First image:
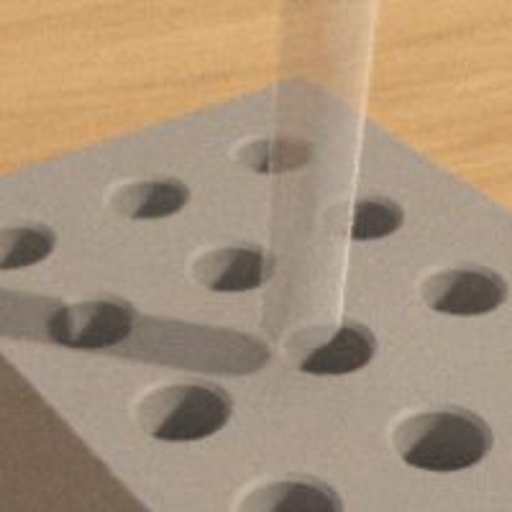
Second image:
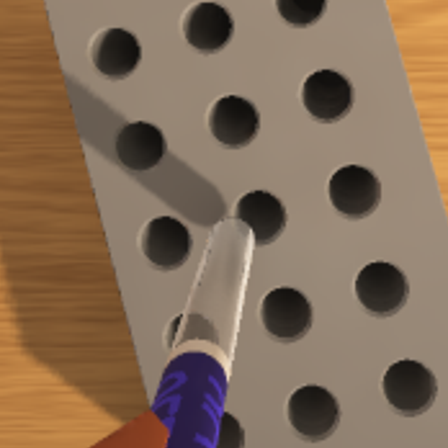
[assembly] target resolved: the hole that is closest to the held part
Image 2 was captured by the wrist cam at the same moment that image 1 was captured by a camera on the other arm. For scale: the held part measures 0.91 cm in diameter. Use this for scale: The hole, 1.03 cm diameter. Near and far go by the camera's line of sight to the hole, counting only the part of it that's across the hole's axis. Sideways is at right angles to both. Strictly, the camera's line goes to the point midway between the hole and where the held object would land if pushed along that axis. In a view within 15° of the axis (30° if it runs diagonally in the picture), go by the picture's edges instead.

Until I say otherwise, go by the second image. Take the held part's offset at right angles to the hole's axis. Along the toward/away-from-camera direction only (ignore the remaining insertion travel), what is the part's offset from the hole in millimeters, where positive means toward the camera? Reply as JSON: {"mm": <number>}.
{"mm": -4}

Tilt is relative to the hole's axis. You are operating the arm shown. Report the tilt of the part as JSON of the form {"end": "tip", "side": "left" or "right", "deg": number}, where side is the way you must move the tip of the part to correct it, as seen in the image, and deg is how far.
{"end": "tip", "side": "right", "deg": 4}

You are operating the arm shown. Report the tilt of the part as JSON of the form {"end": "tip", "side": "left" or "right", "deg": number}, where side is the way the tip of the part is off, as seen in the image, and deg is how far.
{"end": "tip", "side": "left", "deg": 4}

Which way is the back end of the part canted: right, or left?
It's canted right.

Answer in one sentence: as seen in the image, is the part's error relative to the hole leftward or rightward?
Its error is leftward.

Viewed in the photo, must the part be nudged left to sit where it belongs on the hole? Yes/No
No

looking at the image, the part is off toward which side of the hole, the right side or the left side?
the left side
